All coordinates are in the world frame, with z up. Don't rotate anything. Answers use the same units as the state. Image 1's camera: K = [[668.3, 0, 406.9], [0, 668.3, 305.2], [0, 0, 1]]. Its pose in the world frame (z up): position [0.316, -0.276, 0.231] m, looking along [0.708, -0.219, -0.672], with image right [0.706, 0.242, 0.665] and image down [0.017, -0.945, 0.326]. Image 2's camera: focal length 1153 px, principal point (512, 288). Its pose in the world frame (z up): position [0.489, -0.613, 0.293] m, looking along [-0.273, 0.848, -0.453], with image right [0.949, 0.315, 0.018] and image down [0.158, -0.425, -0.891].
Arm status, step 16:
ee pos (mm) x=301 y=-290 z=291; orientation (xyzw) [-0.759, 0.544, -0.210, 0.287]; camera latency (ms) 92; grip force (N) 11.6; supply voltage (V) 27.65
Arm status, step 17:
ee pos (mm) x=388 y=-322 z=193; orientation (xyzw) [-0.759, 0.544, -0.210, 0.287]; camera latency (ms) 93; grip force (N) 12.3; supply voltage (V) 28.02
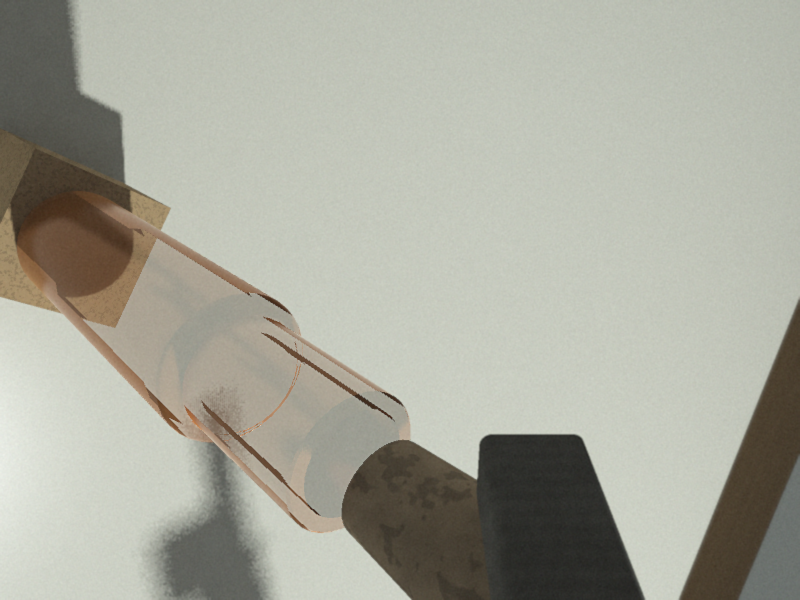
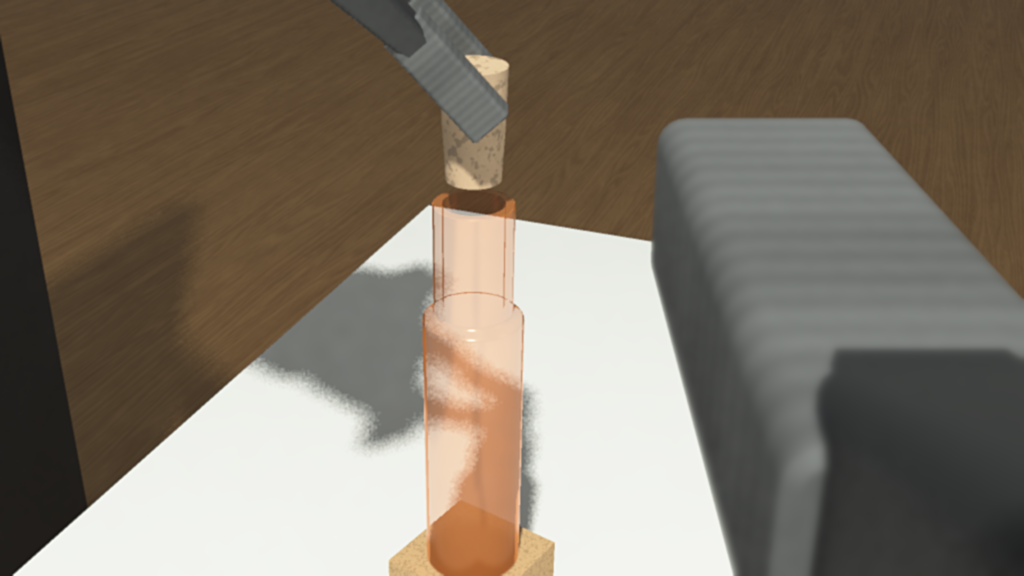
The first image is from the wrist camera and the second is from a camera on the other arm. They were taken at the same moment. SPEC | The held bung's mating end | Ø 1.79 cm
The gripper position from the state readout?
x=388 y=-322 z=193
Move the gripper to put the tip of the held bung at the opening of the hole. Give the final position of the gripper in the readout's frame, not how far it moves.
x=388 y=-322 z=185
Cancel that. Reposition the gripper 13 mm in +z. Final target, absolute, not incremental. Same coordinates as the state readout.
x=388 y=-322 z=206
